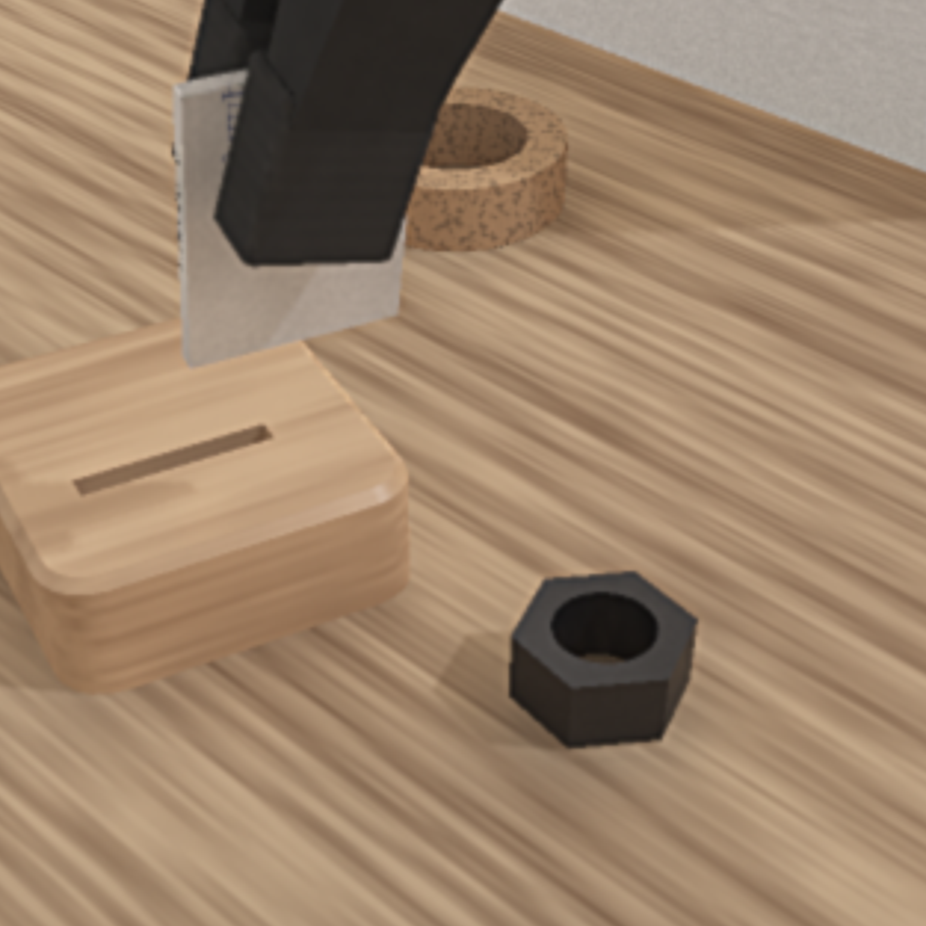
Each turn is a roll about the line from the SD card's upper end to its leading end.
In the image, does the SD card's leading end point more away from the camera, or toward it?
away
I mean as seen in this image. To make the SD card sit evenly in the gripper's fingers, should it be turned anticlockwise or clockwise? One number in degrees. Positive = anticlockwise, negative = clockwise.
0
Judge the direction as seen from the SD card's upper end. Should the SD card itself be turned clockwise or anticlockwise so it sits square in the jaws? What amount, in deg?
0°
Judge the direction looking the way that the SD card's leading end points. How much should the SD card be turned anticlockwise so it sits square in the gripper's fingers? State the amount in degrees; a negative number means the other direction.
0
